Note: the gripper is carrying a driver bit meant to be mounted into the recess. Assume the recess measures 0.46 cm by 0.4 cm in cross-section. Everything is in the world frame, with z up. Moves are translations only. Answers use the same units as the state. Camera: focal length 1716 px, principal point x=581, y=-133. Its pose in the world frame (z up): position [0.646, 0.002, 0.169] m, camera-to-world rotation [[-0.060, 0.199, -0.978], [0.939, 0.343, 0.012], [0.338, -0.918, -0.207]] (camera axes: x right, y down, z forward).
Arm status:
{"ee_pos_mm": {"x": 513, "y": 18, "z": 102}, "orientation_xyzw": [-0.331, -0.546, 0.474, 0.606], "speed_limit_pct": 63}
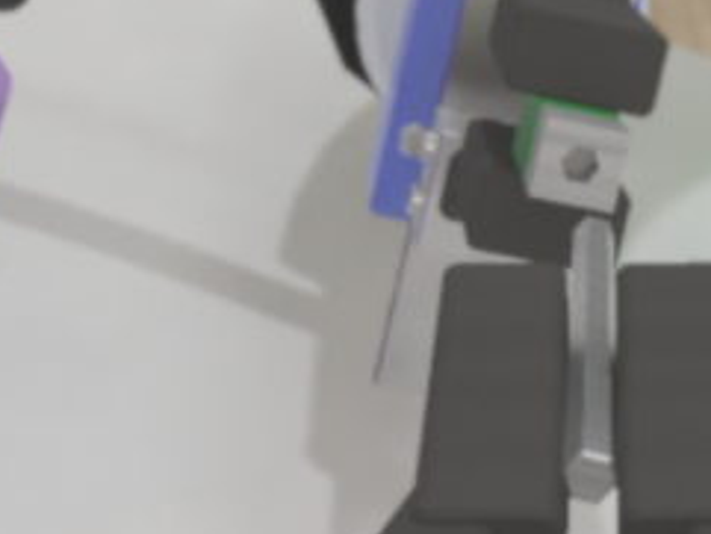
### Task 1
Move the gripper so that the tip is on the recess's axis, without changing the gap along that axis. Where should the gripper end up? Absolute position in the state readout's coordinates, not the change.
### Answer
{"x": 512, "y": 18, "z": 105}

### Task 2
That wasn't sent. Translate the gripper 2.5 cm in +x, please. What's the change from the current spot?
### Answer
{"x": 25, "y": 0, "z": 0}
